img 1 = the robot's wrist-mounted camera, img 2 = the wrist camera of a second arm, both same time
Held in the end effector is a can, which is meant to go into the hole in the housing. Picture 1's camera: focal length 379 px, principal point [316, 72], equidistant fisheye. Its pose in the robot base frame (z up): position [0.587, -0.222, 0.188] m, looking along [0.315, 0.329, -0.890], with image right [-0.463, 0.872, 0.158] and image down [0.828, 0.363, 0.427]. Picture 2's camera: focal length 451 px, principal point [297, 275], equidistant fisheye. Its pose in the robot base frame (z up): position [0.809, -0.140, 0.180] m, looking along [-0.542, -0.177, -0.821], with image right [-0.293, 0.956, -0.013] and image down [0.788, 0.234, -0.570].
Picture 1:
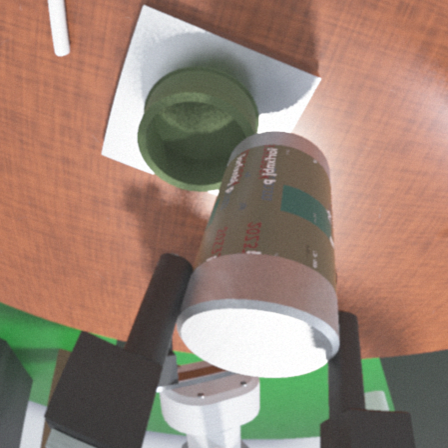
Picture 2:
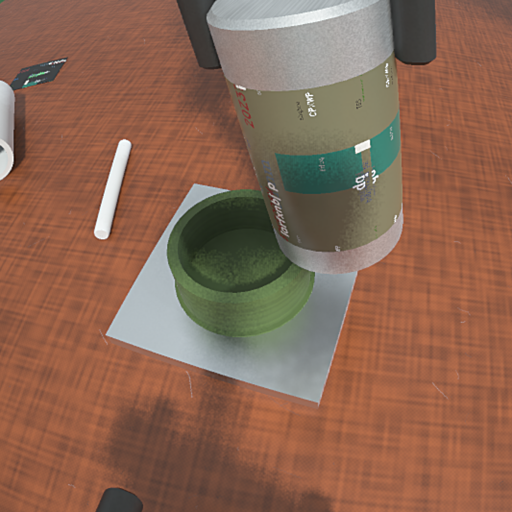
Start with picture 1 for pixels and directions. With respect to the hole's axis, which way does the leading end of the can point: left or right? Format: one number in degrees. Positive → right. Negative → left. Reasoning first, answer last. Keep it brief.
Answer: Leading end at [279, 172]
50 mm back along its center line: [268, 246]
If it were straight, that would be at [289, 253]
The difference has a component of 21.2 px left
At about 2.56 px/mm, that's 21.2 / 2.56 = 8.3 mm
Its back end leans asin(8.3 / 50) = 10° that way, so its leading end points right
=> 10

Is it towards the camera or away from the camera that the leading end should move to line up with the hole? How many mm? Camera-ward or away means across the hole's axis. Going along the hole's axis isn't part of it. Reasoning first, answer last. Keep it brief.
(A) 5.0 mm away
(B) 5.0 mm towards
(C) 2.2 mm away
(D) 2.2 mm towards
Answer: Picture 1: leading end at [279, 172], hole at [195, 146]
Picture 2: leading end at [339, 227], hole at [237, 240]
Let g be the gap along the axis, d the offset away from picture 1's camera, and s the offset to the right in picture 1
s ≈ 41.7 mm
In picture 1 it looks 5.2 mm out along the axis: 0.61 g + 0.78 d - 0.14 s = 5.2
In picture 2 it looks -1.8 mm out along the axis: 0.64 g - 0.76 d - 0.13 s = -1.8
Solving: g = 11.6 mm, d = 5.0 mm
=> B

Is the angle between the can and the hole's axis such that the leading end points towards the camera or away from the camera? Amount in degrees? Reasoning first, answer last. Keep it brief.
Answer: Leading end at [279, 172]
50 mm back along its center line: [268, 246]
If it were straight, that would be at [289, 253]
The difference has a component of 4.9 px towards the camera
At about 1.55 px/mm, that's 4.9 / 1.55 = 3.2 mm
Its back end leans asin(3.2 / 50) = 4° that way, so its leading end points away from the camera
=> Away, 4°
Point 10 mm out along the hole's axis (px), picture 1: [193, 159]
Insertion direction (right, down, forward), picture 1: [-0.16, -0.43, 0.89]
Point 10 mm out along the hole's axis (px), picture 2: [235, 225]
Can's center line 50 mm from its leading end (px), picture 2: [321, 121]
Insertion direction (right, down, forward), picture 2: [0.01, 0.57, 0.82]
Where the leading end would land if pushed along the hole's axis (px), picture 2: [337, 245]
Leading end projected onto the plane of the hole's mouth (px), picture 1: [277, 158]
